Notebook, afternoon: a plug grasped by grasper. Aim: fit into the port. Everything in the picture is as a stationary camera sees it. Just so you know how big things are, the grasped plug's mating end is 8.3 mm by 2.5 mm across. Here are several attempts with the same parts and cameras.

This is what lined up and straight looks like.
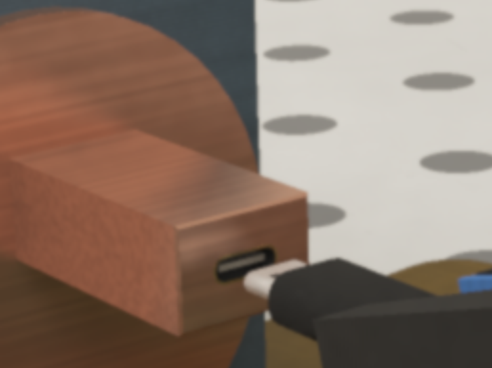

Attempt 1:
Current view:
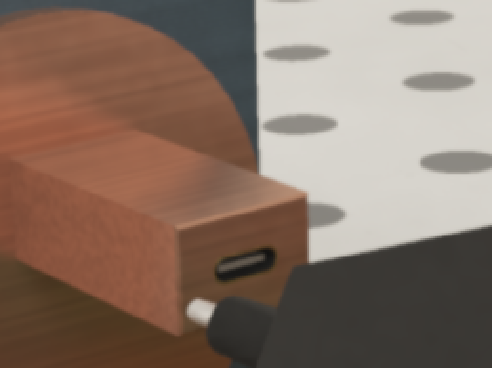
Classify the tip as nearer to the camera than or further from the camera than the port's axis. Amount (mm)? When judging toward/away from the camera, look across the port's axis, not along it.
nearer, 10.7 mm
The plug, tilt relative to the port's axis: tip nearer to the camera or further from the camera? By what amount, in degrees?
further, 4 deg
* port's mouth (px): (245, 264)
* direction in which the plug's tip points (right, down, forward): [-0.50, -0.29, 0.82]

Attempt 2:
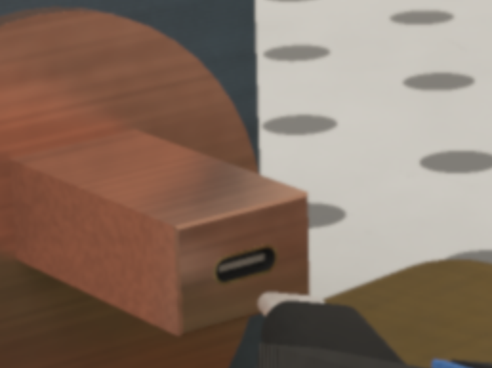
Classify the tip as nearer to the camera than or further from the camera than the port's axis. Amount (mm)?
further, 2.2 mm
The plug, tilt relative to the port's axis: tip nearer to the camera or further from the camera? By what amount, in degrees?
further, 13 deg
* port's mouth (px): (245, 264)
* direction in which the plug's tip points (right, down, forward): [-0.27, -0.45, 0.85]

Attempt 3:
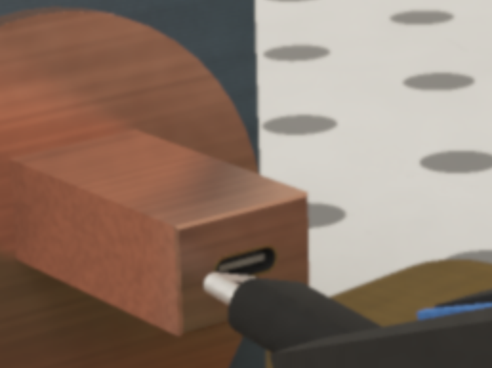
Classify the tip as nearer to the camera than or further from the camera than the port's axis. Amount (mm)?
nearer, 4.7 mm
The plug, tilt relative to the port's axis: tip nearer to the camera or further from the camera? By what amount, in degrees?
nearer, 4 deg
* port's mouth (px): (245, 264)
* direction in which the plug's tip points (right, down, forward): [-0.57, -0.41, 0.72]

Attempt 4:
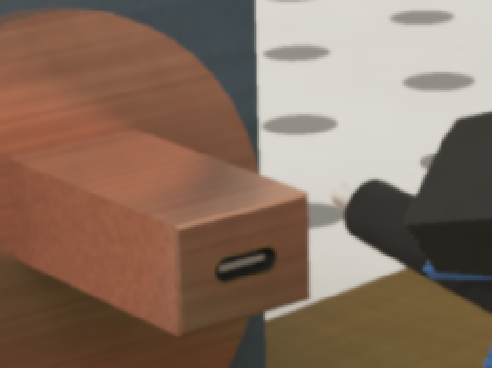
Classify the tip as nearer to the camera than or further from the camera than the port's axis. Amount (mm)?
nearer, 8.1 mm
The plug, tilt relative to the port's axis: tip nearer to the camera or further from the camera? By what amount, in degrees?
further, 11 deg
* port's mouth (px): (245, 264)
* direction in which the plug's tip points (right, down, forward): [-0.36, -0.35, 0.86]

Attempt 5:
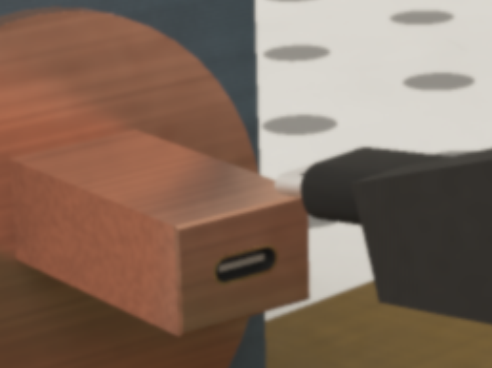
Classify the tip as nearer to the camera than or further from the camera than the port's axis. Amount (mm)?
further, 0.5 mm
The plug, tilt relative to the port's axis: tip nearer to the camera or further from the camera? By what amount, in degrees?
further, 2 deg
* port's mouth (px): (245, 264)
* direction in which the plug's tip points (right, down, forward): [-0.56, -0.19, 0.81]

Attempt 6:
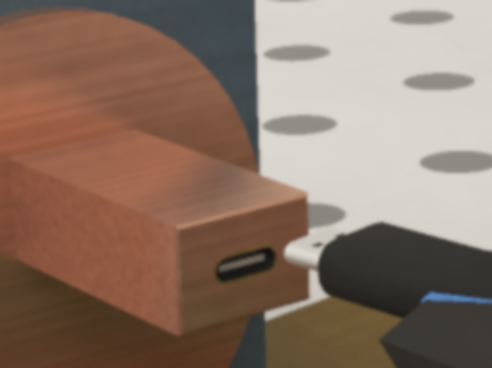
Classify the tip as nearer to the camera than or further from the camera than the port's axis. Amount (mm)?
nearer, 2.4 mm
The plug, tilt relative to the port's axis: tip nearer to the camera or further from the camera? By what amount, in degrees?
nearer, 7 deg
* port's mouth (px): (245, 264)
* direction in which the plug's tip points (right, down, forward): [-0.65, -0.28, 0.71]

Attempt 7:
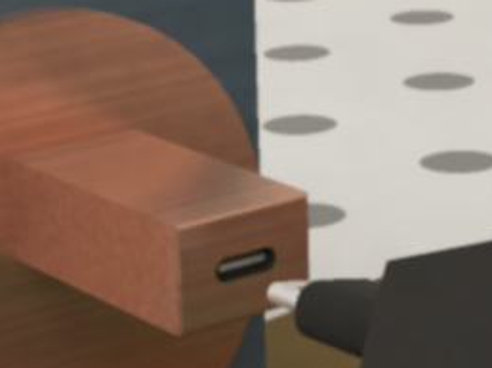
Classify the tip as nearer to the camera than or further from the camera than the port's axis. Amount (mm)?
nearer, 1.5 mm
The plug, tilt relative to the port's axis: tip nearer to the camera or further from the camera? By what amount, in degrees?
nearer, 1 deg
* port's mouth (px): (245, 264)
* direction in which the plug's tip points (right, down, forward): [-0.57, -0.30, 0.76]
